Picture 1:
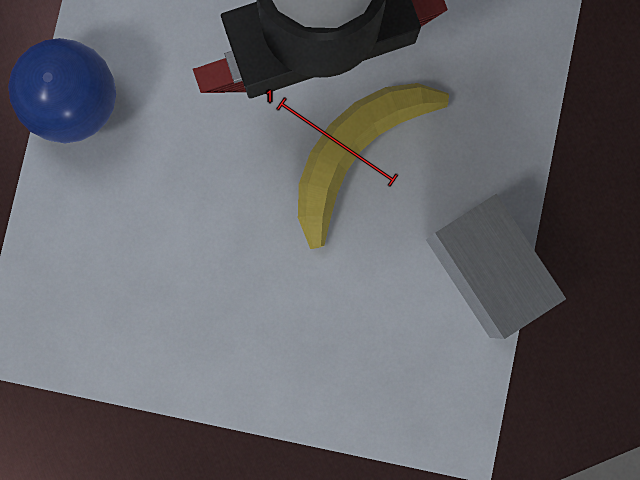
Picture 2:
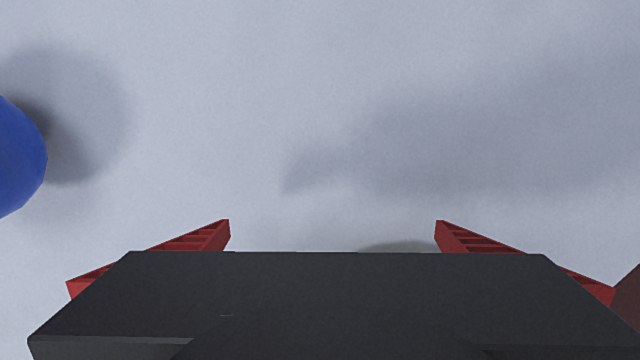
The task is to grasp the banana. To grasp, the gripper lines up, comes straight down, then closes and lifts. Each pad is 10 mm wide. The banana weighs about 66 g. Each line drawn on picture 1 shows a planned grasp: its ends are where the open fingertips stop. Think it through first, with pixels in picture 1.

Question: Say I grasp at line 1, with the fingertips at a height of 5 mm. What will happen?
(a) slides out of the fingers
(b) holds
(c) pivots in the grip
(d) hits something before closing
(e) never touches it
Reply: Open fingertips: (281, 103) and (392, 180)
Way in: clear.
The fingers overlap it by 21 mm from their tips.
Width at the pads: 29 mm
Once gripped, the pads press on it about 5° from head-on.
Weight: about 66 g
Center of mass: (354, 146), 6 mm horizontally from the middle of where it's gripped
The pads can hold that.
Answer: b
